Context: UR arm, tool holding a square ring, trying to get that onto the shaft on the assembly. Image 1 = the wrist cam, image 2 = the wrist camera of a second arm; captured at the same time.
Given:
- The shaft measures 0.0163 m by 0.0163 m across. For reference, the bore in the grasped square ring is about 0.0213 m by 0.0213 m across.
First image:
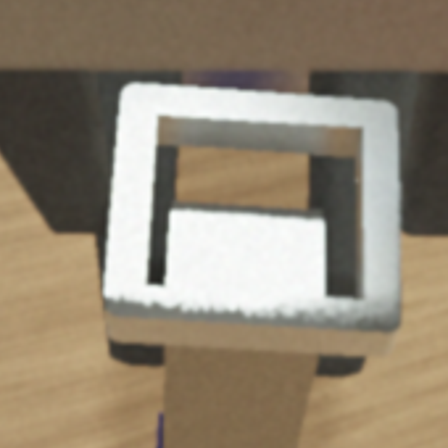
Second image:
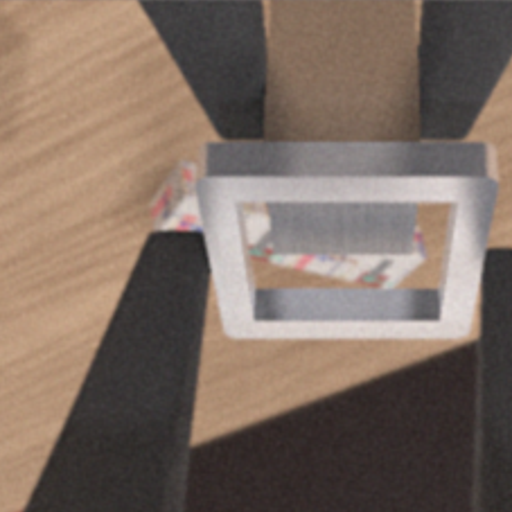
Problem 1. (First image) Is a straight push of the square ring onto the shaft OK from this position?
Yes. It's lined up and straight, so slide it straight on.
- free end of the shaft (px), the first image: (246, 268)
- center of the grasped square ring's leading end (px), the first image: (253, 233)
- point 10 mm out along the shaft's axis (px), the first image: (253, 204)
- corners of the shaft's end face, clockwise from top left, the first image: (172, 200), (323, 210), (323, 338), (164, 329)
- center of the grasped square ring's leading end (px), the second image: (346, 232)
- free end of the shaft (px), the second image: (342, 211)
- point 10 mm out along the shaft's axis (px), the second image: (342, 287)
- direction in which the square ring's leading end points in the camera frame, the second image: [0.00, -0.90, 0.43]
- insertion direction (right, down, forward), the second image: [0.00, -0.90, 0.43]
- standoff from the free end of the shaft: 3.9 mm
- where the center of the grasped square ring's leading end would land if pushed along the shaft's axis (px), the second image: (346, 202)
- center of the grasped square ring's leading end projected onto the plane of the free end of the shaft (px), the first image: (251, 257)
